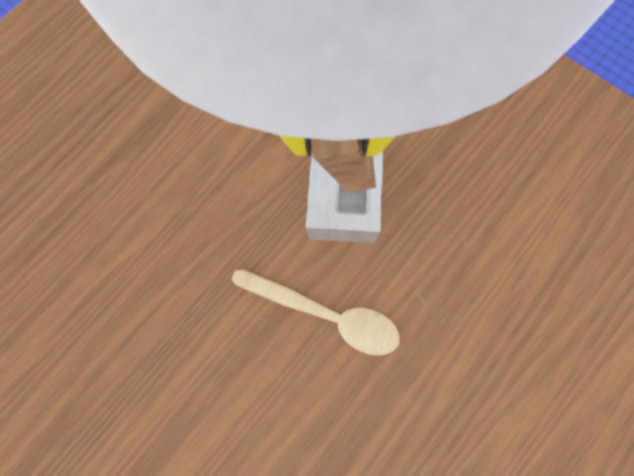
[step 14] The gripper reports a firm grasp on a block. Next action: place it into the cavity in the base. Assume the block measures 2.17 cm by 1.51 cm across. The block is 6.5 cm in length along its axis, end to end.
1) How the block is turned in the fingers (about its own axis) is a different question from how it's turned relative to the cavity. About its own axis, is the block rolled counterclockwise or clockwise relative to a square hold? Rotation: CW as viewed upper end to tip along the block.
counterclockwise
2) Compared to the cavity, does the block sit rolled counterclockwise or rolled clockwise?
counterclockwise
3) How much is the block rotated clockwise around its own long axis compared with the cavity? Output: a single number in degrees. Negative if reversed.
-8
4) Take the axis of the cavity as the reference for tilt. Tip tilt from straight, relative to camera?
11° away from the camera.
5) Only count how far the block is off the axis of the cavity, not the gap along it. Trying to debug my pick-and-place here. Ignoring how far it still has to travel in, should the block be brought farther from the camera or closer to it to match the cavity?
Farther
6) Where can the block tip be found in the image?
(359, 168)
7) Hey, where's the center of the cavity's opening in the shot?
(352, 192)
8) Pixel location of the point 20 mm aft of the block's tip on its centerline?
(353, 158)
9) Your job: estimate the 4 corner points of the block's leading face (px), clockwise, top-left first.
(342, 150), (372, 145), (376, 188), (346, 192)
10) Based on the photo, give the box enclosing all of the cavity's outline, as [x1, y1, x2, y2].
[337, 173, 368, 212]
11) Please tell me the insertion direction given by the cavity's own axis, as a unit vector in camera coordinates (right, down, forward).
[0.04, 0.21, 0.98]
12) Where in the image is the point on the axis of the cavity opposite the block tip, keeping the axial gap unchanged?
(358, 161)
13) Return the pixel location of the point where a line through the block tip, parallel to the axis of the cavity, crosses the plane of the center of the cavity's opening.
(353, 198)
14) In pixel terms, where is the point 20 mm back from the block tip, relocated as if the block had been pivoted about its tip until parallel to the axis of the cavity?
(362, 151)
